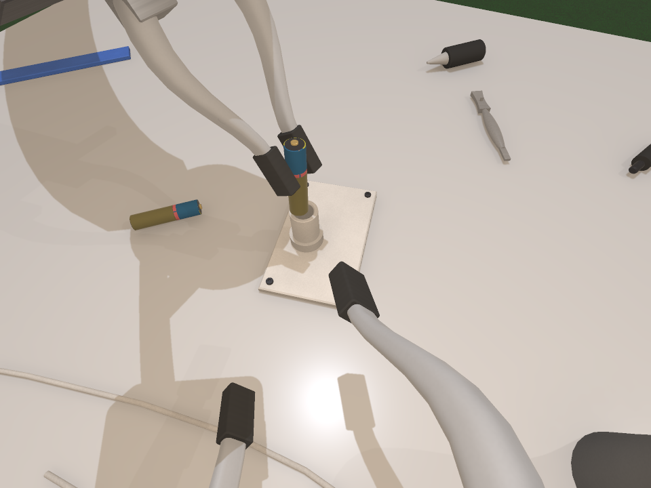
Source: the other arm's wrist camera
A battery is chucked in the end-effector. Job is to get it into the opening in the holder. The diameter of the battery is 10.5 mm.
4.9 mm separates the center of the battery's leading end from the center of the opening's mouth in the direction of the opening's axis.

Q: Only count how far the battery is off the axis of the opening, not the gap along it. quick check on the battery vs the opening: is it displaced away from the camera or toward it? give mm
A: toward the camera, 3 mm

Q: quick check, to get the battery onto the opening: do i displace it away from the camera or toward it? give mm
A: away from the camera, 3 mm

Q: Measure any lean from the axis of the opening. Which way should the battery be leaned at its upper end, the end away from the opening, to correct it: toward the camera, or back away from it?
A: Toward the camera

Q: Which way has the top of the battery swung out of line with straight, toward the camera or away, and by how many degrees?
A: Away from the camera, 4°

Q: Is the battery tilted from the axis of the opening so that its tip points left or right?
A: left

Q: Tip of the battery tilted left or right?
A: Left

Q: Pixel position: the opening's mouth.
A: (303, 210)

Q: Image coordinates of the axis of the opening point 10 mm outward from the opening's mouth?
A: (302, 198)

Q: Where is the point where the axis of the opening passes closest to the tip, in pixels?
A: (302, 205)

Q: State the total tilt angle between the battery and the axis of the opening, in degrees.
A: 5°
